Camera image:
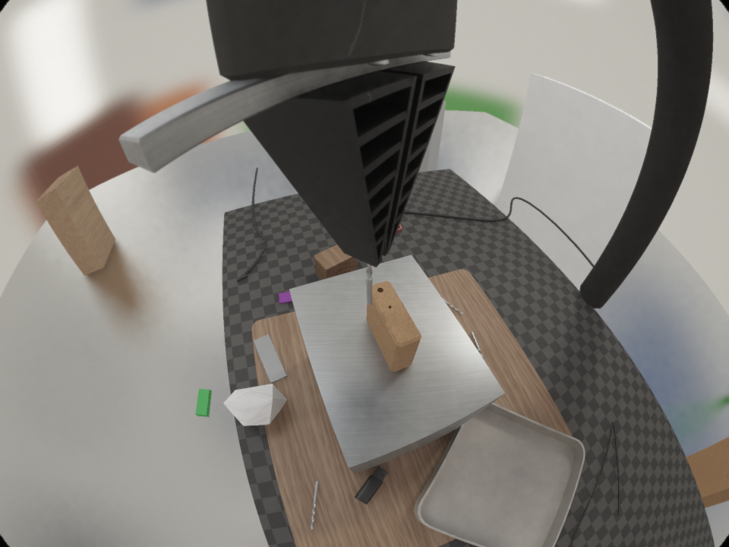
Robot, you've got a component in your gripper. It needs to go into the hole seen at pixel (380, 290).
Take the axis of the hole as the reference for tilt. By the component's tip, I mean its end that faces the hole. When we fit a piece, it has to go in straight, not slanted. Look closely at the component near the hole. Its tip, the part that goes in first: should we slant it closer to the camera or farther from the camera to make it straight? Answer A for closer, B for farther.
A
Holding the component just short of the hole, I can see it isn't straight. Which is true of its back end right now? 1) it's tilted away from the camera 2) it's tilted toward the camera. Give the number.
2
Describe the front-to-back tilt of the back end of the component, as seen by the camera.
Leaning toward the camera
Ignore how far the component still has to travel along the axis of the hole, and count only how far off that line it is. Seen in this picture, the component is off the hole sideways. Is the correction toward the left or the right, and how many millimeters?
Toward the right, 6.2 mm
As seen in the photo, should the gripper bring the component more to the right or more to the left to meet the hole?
It should bring it more to the right.
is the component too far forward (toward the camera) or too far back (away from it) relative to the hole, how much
too far forward, 17.7 mm
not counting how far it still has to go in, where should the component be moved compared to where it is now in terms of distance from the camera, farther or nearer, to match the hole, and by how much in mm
farther, 17.7 mm
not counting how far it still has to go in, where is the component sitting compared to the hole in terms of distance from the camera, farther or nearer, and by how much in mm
nearer, 17.7 mm
